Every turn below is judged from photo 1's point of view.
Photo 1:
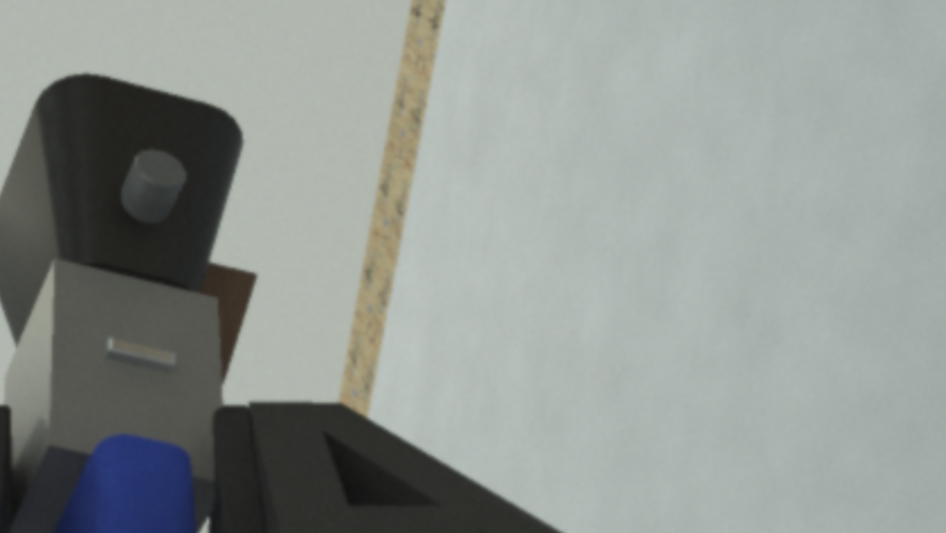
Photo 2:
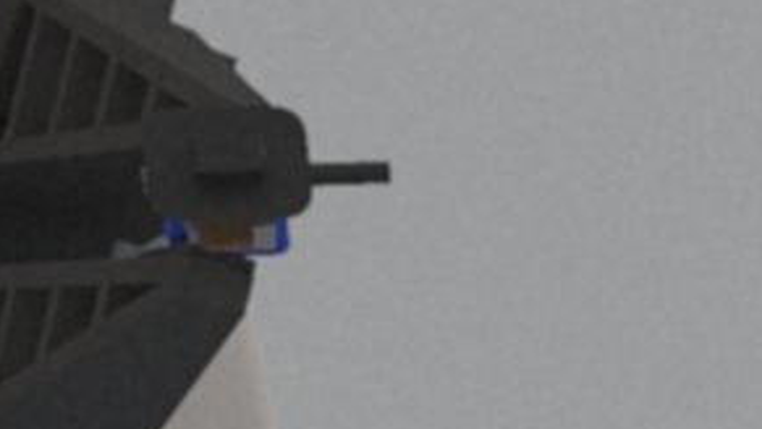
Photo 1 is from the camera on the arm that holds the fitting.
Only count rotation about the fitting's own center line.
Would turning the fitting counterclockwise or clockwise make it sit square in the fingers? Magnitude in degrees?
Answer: 18.3 degrees counterclockwise

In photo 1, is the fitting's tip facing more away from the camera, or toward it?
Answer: Away
